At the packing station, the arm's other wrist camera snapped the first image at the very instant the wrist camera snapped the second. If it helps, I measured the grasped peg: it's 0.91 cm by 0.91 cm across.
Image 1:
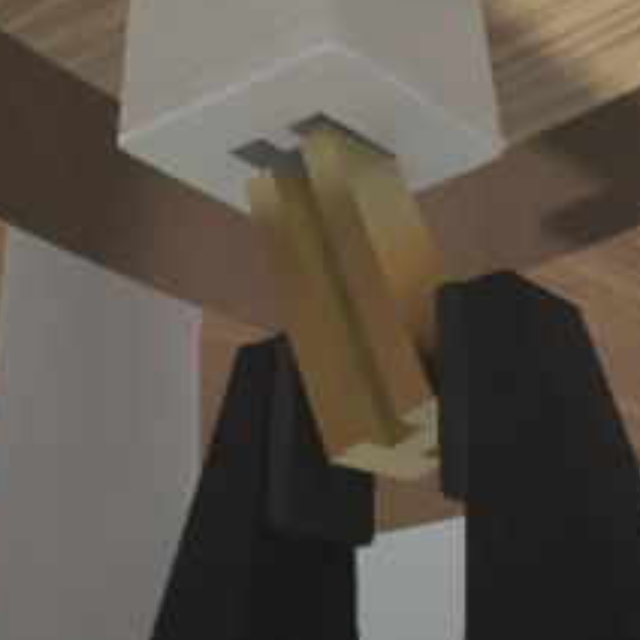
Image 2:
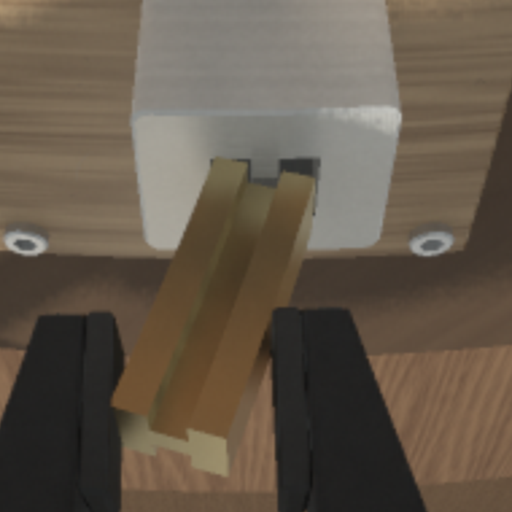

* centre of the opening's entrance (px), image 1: x=313, y=155
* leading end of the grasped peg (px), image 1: x=322, y=175
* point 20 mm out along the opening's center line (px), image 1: x=323, y=384
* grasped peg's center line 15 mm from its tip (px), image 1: x=376, y=322
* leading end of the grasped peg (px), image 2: x=264, y=195
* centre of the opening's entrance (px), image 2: x=264, y=189
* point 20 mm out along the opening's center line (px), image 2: x=266, y=383
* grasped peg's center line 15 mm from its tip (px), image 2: x=213, y=334
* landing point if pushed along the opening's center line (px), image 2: x=264, y=182
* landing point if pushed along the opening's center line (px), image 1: x=321, y=159

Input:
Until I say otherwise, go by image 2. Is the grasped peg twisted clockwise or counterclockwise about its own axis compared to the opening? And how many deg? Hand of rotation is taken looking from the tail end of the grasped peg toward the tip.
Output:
1 degree counterclockwise

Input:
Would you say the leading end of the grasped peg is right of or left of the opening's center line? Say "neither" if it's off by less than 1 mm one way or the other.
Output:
neither

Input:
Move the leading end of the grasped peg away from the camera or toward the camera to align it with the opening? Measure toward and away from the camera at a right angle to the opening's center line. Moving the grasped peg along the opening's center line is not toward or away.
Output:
away

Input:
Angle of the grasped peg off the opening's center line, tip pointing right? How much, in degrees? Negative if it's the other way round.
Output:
17

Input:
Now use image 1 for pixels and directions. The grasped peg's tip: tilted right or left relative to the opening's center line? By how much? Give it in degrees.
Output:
13 degrees left

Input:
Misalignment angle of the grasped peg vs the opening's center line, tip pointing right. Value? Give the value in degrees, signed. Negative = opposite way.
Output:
-13

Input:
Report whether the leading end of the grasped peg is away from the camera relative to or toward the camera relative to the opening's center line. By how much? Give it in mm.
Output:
1 mm away
